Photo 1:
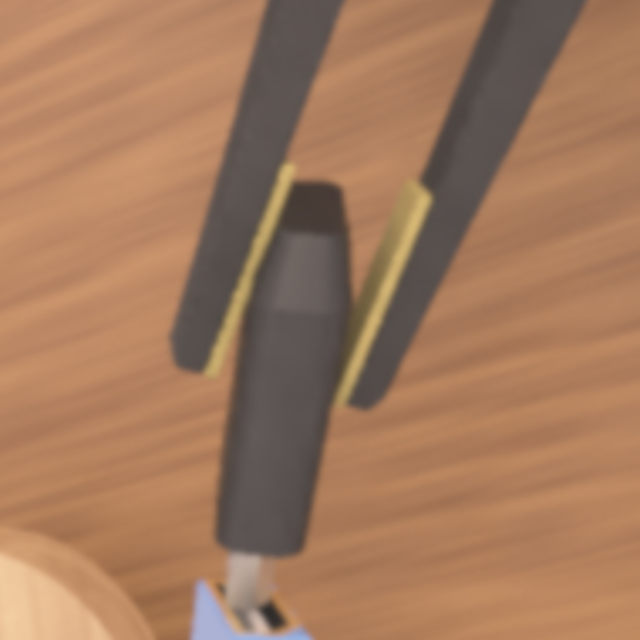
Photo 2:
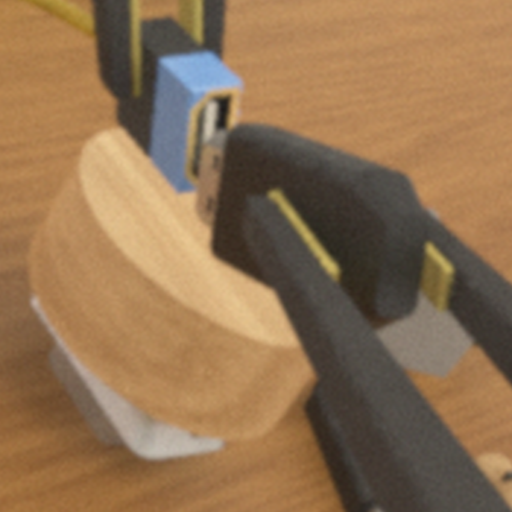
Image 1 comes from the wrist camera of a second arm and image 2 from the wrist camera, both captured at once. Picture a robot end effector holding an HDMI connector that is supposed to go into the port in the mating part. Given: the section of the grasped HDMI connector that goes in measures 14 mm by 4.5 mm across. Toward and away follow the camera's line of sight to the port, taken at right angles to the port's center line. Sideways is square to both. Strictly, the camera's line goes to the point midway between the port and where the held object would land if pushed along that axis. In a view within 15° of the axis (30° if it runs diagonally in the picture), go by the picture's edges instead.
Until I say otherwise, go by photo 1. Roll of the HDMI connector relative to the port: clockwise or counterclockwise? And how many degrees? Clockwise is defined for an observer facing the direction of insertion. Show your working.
Across its leading end, its midline runs from [227, 571] to [269, 575]
Matched to the port, that would run from [227, 573] to [269, 573]
So it's rolled about 12° clockwise
So: clockwise, 12°
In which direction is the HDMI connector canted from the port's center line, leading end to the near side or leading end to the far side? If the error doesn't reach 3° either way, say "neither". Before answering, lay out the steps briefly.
If it were straight, the HDMI connector would be seen about 71° from end-on
It's seen about 54° from end-on
Its rear end leans 71 - 54 = 17° to the near side, so its leading end points to the far side
So: far side
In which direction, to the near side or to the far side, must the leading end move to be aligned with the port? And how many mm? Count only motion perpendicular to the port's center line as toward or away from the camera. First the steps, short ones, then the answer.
Photo 1: leading end at [248, 573], port at [253, 607]
Photo 2: leading end at [211, 177], port at [210, 140]
Let g be the gap along the axis, d the offset away from photo 1's camera, and s the offset to the right in photo 1
s ≈ -0.9 mm
In photo 1 it looks 3.7 mm out along the axis: 0.94 g + 0.34 d = 3.7
In photo 2 it looks -3.5 mm across the axis (right is positive): -0.83 d - 0.56 s = -3.5
Solving: g = 2.2 mm, d = 4.8 mm
So: near side, 4.8 mm
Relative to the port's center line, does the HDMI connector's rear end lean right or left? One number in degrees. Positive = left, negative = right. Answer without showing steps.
-3
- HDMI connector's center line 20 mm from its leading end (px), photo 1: [275, 419]
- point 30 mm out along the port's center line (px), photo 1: [285, 334]
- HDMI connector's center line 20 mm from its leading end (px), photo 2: [288, 212]
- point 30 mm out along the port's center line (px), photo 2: [321, 257]
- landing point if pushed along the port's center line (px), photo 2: [205, 169]
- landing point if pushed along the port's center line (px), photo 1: [246, 591]
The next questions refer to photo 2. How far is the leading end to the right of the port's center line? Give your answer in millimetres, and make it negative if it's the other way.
-3.4
